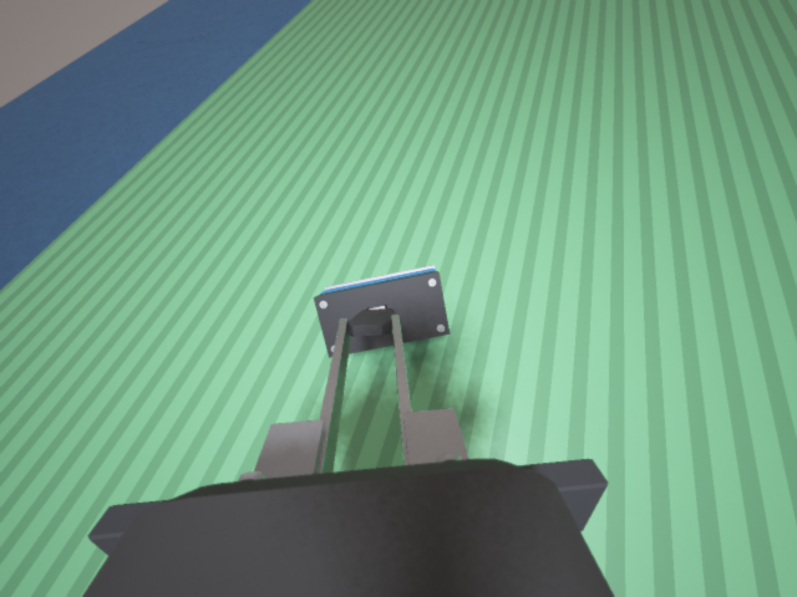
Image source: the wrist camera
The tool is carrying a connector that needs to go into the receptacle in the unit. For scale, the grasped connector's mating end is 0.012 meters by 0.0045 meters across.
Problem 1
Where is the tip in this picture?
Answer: (380, 312)
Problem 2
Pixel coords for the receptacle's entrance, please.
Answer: (377, 310)
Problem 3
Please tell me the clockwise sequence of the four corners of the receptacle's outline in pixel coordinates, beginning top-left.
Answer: (366, 308), (386, 304), (388, 312), (368, 315)
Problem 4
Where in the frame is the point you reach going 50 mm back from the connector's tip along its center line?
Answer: (368, 329)
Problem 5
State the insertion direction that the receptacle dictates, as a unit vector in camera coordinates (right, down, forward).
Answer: [-0.01, -0.18, 0.98]
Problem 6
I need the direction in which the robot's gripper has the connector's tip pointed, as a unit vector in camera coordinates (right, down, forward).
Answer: [0.03, -0.12, 0.99]
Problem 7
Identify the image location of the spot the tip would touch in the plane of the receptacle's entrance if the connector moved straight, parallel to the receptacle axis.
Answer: (381, 308)
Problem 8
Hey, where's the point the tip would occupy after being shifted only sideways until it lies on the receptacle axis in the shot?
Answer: (375, 313)
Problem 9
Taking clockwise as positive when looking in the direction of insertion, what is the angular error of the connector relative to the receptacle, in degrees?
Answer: 8°
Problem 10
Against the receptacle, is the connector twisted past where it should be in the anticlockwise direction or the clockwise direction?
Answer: clockwise
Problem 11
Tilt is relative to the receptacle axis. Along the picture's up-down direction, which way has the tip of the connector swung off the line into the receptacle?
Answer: Downward
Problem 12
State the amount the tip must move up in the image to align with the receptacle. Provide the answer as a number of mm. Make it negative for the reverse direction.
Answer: -0.9
